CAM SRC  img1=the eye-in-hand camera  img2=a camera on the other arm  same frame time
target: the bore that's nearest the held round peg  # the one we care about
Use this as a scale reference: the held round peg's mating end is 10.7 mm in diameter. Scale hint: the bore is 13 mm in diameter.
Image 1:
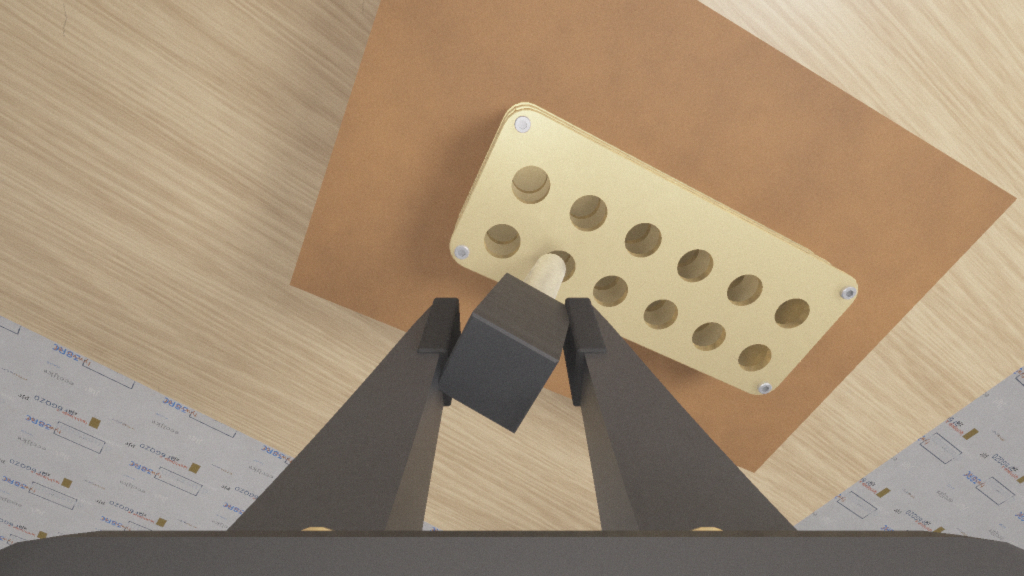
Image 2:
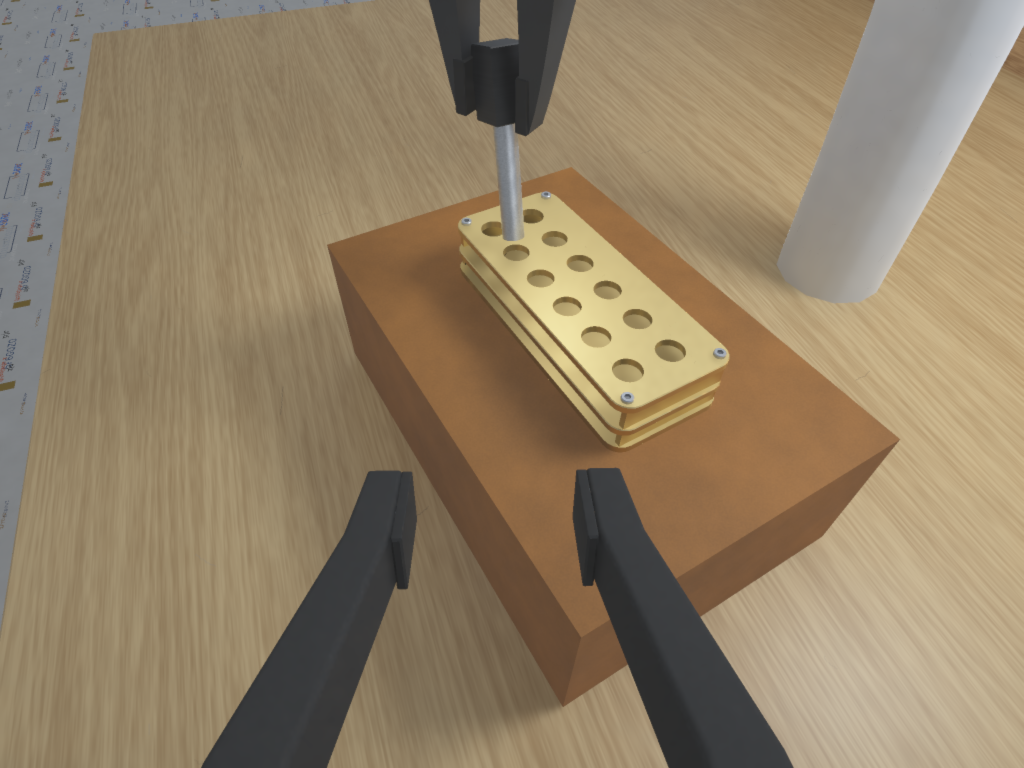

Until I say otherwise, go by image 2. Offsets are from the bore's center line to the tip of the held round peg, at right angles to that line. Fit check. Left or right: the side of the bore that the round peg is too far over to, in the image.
Left
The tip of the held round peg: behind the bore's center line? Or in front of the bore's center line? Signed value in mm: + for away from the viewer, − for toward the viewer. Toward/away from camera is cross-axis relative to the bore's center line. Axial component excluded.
3.6
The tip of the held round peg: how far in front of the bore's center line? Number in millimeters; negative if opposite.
-3.6
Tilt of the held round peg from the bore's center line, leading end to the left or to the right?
Right
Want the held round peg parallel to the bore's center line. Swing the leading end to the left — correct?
Yes
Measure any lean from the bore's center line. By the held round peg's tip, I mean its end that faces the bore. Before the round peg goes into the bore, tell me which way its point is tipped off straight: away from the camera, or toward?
Toward
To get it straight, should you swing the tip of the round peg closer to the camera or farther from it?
farther
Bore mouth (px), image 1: (557, 267)
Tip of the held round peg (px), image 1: (550, 268)
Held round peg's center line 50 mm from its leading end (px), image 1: (525, 316)
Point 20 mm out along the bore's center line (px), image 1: (563, 291)
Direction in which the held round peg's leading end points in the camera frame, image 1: [0.20, -0.27, 0.94]
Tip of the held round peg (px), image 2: (513, 236)
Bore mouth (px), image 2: (516, 252)
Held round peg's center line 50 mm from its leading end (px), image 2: (505, 128)
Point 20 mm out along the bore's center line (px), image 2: (516, 217)
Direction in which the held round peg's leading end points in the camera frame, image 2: [0.07, 0.82, 0.57]
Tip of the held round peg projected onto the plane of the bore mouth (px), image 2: (513, 248)
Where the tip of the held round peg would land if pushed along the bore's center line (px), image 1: (549, 261)
